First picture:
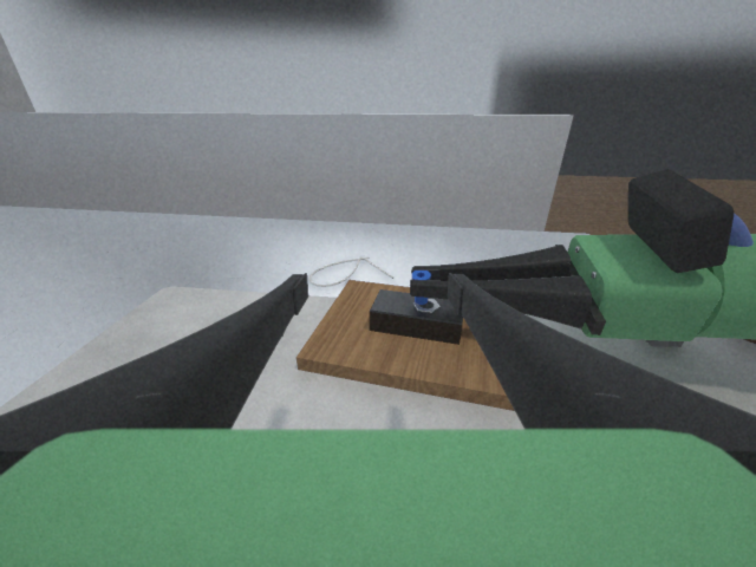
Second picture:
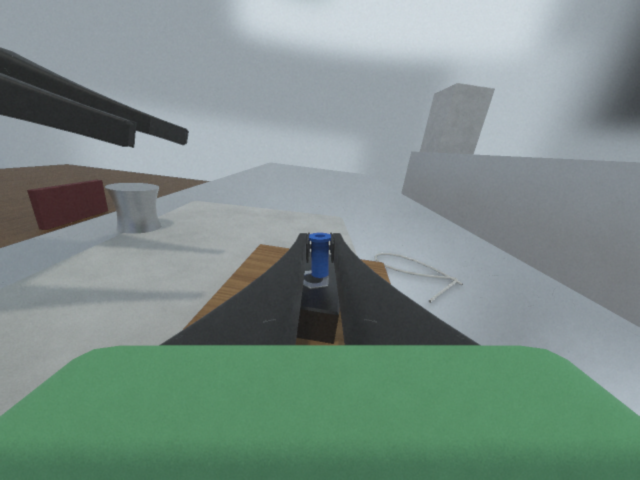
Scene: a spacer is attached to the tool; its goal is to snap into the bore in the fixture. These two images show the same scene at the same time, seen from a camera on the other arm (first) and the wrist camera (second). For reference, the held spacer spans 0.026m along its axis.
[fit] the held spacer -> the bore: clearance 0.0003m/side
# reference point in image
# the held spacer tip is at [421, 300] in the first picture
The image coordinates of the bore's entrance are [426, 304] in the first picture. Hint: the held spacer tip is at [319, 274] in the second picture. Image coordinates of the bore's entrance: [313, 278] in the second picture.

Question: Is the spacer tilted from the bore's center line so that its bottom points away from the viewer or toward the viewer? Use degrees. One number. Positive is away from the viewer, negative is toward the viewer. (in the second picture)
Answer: -4
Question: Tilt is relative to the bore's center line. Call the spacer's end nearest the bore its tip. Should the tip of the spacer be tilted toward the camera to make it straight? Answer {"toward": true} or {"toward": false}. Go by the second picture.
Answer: {"toward": false}
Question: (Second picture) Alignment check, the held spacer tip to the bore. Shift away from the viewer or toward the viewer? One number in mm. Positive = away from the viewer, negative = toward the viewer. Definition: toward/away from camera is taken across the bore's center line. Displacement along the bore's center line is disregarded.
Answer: -4.8
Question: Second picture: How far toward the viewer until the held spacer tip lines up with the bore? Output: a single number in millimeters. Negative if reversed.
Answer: +4.8
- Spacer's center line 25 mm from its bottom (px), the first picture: [420, 275]
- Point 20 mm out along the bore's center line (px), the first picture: [428, 283]
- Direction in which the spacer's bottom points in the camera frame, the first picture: [0.09, 0.81, 0.58]
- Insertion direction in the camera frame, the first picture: [0.00, 0.87, 0.49]
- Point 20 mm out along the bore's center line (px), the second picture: [316, 249]
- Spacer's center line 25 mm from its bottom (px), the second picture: [319, 237]
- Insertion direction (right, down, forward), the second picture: [-0.12, 0.93, 0.36]
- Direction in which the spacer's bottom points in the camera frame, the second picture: [0.00, 0.96, 0.29]
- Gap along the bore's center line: 0.9 mm
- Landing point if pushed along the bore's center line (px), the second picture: [319, 275]
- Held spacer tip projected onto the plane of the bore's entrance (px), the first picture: [421, 301]
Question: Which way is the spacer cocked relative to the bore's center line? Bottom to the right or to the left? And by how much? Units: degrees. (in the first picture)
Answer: Right, 4 deg
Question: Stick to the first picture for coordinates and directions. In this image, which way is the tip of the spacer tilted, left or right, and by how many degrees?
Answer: Right, 4 degrees
